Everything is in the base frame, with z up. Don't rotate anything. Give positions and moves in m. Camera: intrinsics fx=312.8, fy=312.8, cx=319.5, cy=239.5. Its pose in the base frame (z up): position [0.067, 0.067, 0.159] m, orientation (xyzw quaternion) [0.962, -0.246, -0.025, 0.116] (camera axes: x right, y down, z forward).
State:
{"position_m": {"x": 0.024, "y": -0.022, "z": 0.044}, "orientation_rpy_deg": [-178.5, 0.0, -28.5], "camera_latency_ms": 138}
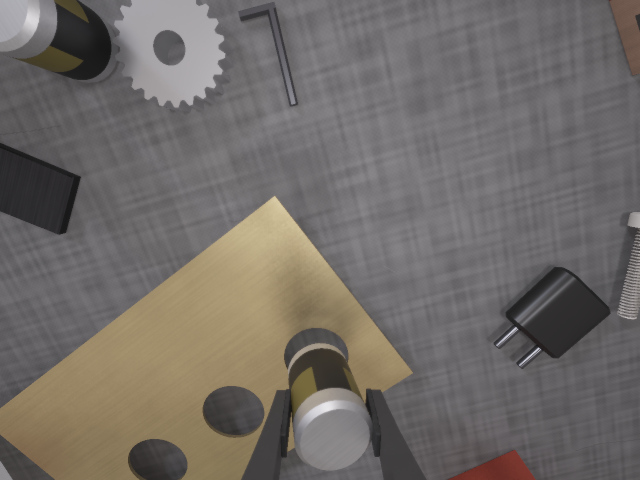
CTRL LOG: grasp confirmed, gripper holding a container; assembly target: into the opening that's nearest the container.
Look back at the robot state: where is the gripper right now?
{"x": 0.024, "y": -0.022, "z": 0.044}
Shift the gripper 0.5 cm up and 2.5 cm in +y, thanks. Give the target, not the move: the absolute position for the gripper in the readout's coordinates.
{"x": 0.024, "y": 0.003, "z": 0.049}
